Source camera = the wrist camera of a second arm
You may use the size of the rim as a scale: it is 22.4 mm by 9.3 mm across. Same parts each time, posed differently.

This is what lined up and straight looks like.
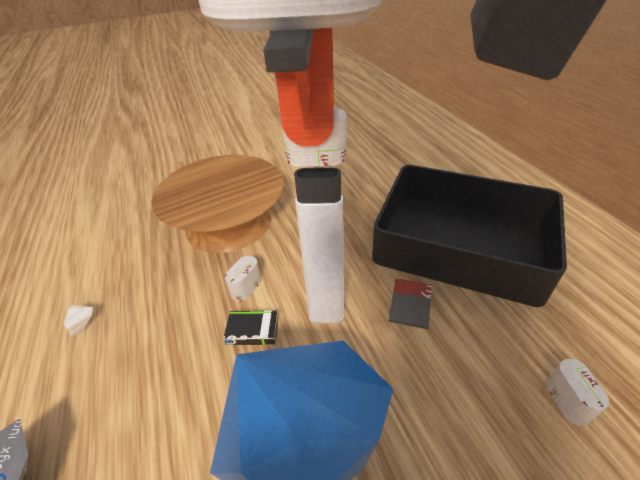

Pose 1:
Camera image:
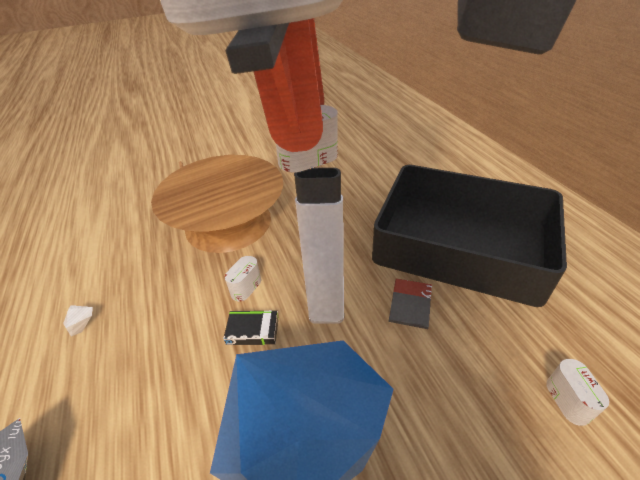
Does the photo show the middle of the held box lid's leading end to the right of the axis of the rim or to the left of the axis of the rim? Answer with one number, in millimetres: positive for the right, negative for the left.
-3.7
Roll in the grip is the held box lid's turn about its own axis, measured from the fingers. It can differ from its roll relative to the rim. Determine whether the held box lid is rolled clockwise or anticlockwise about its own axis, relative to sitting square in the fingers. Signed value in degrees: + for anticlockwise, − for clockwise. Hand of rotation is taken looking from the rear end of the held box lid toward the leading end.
29
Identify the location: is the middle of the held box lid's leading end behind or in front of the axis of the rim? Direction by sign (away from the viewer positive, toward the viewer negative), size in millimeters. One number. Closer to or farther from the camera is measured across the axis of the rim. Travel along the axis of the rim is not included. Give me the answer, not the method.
-4.4
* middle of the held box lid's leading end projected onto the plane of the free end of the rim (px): [309, 178]
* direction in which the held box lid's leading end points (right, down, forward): [0.03, 0.73, 0.68]
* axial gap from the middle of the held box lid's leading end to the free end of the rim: 10.2 mm

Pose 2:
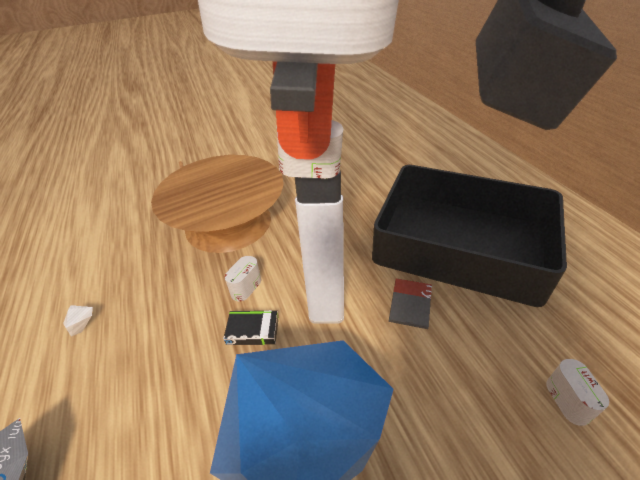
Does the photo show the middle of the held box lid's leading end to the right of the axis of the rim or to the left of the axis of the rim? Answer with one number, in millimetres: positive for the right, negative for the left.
-3.5
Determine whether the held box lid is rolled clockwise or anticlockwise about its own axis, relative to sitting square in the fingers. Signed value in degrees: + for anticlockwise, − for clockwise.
0
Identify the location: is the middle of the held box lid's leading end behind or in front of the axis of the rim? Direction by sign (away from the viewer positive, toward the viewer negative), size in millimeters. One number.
-4.8
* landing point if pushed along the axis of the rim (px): [310, 179]
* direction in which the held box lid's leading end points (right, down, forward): [-0.03, 0.68, 0.73]
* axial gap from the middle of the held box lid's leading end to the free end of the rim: 5.9 mm

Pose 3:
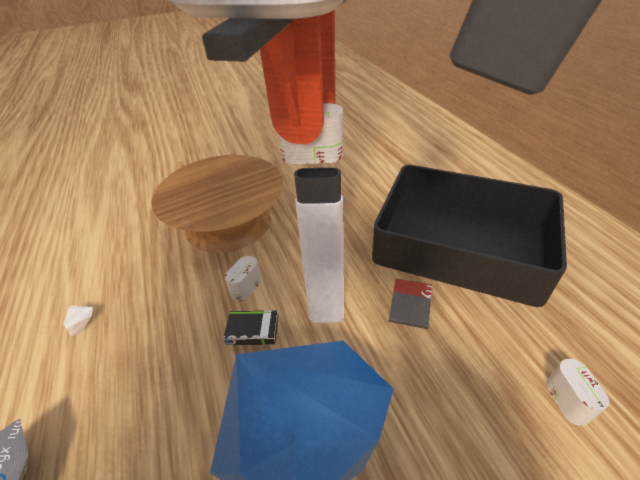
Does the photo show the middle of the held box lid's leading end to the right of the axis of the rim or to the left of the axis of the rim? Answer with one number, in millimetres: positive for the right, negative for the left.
-1.8
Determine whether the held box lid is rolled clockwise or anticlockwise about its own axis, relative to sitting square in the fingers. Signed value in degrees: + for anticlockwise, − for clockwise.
14
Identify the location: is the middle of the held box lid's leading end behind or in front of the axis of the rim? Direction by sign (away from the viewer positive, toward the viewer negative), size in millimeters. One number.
-3.5
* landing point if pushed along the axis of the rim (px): [313, 177]
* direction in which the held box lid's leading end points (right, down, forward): [0.05, 0.74, 0.67]
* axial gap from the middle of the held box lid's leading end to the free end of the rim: 11.6 mm

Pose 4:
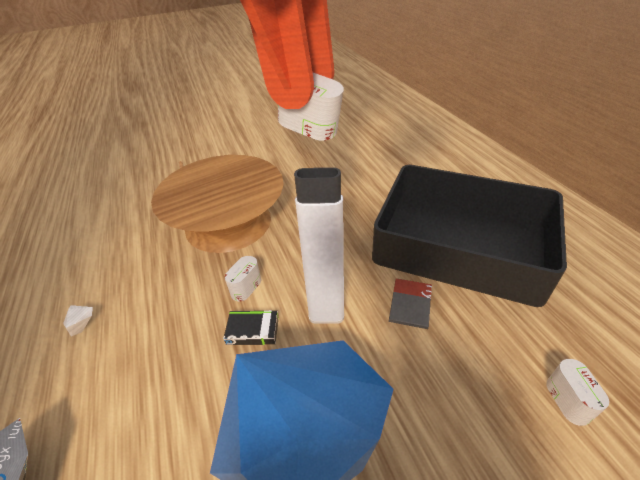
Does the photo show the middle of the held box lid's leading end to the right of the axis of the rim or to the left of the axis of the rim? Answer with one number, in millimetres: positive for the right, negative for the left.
-3.1
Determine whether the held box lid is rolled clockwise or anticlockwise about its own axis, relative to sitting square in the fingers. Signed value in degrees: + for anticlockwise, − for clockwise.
1
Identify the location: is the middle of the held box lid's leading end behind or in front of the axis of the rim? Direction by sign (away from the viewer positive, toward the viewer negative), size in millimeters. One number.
5.4
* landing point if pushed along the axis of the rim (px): [310, 167]
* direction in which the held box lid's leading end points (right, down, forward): [-0.10, 0.61, 0.78]
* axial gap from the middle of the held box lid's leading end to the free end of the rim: 21.8 mm

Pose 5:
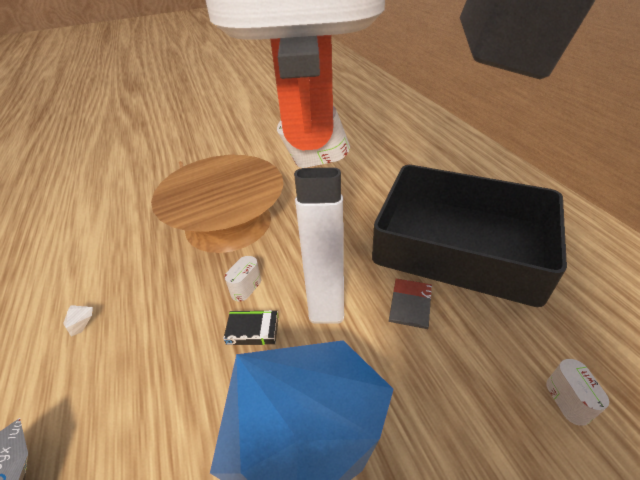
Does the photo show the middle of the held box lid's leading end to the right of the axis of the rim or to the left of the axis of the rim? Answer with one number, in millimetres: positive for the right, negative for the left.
2.7
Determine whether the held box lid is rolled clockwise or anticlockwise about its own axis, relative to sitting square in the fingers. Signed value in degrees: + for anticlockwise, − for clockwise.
-12
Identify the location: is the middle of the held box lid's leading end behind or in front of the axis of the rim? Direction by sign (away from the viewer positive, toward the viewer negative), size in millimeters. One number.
5.4
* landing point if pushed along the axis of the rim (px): [322, 166]
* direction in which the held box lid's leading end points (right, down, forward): [0.35, 0.56, 0.76]
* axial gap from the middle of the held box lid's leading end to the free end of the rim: 6.8 mm

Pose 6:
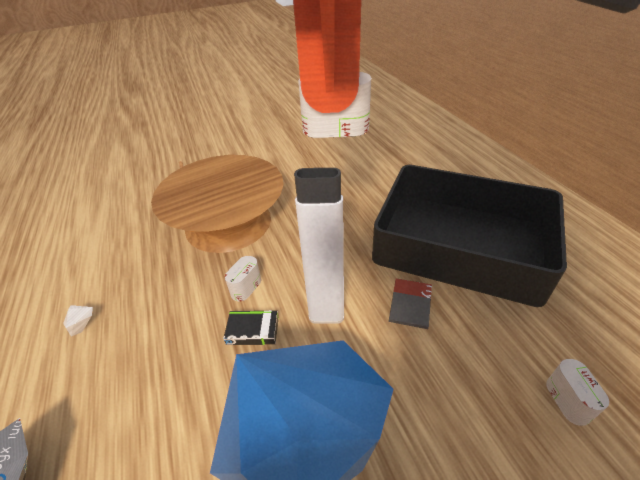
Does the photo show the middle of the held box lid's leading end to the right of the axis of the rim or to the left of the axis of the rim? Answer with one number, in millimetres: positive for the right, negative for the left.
9.1
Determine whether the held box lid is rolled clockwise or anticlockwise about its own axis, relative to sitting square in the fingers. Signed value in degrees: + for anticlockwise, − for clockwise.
0
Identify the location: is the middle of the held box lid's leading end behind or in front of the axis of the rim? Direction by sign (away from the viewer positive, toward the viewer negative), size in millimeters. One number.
-6.0
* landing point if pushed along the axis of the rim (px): [336, 179]
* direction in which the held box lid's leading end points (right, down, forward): [0.05, 0.73, 0.68]
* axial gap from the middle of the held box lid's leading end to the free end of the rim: 25.0 mm

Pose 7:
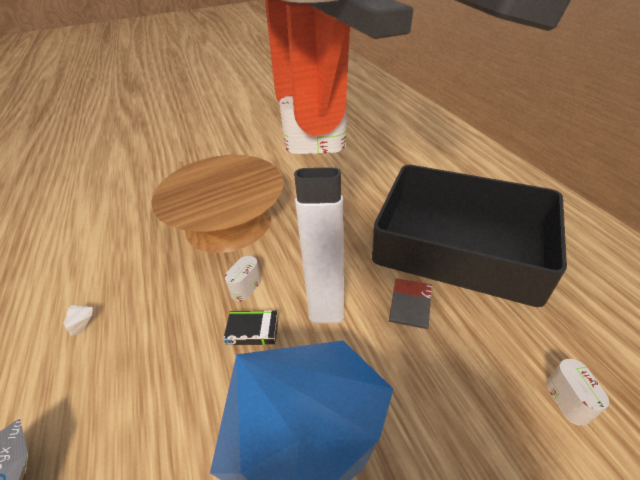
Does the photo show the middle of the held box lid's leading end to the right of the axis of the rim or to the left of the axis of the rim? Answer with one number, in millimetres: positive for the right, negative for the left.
0.0
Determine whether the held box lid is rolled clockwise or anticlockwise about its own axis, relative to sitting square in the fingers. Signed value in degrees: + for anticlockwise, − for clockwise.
-25
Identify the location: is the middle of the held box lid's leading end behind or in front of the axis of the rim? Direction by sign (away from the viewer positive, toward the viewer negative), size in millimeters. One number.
0.0
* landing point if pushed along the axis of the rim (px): [317, 172]
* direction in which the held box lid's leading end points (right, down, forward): [0.05, 0.73, 0.68]
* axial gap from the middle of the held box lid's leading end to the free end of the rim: 14.5 mm
